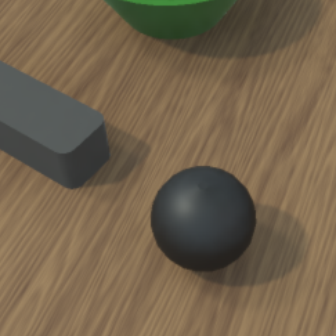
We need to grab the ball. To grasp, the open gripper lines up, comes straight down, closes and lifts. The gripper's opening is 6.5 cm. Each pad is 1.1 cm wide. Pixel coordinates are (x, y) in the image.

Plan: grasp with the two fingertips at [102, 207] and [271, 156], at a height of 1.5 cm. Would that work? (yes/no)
no
